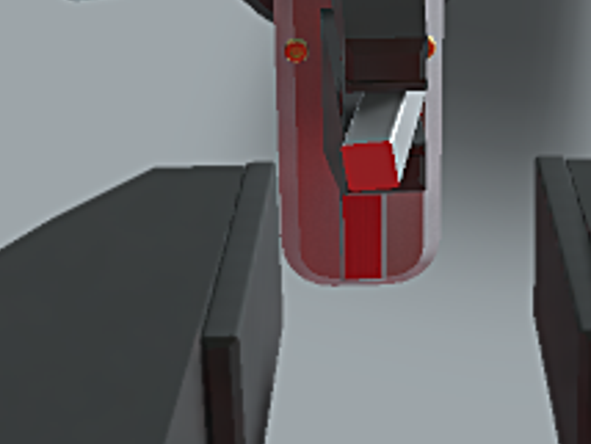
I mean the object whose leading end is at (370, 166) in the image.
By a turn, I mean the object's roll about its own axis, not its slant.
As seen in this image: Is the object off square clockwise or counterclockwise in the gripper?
counterclockwise
